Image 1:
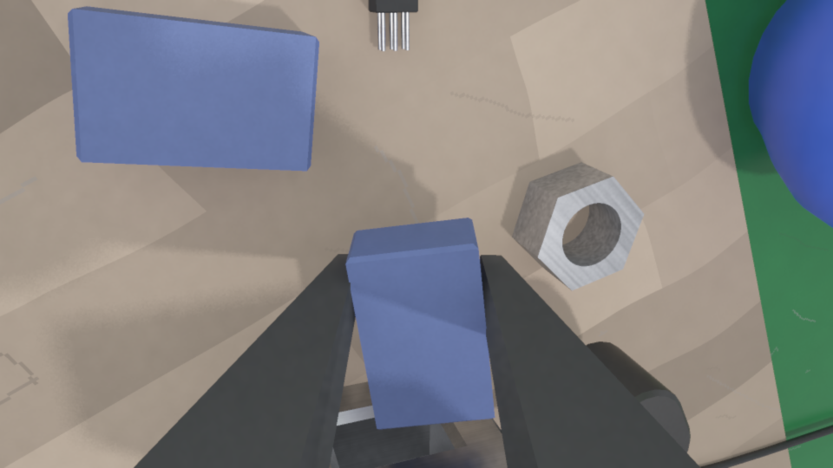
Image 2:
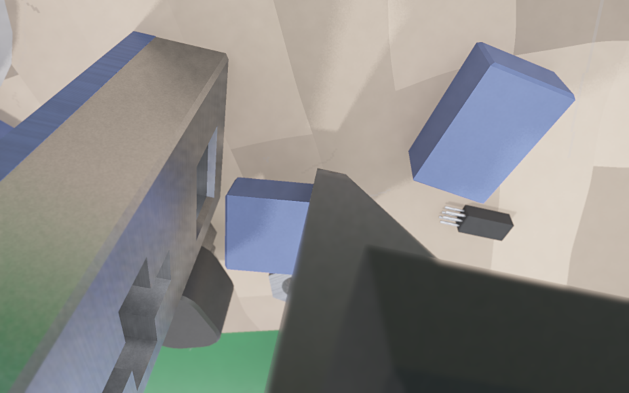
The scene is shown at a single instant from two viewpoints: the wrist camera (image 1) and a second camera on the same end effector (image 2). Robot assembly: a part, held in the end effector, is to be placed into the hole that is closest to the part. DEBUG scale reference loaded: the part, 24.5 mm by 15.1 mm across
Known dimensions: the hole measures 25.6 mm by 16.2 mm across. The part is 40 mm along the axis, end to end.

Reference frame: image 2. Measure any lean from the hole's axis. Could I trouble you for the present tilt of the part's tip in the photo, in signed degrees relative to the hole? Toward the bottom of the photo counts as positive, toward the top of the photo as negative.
+7°
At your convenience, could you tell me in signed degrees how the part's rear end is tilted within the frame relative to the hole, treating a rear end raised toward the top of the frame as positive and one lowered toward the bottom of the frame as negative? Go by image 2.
+7°
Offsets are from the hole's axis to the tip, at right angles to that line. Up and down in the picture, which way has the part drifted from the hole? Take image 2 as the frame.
Down
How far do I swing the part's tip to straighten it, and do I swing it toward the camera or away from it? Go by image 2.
4°, toward the camera
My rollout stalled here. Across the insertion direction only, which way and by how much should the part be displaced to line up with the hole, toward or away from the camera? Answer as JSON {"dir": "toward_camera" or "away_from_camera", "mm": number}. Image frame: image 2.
{"dir": "toward_camera", "mm": 3}
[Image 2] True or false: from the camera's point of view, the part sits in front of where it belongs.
False
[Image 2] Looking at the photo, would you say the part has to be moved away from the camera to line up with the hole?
No
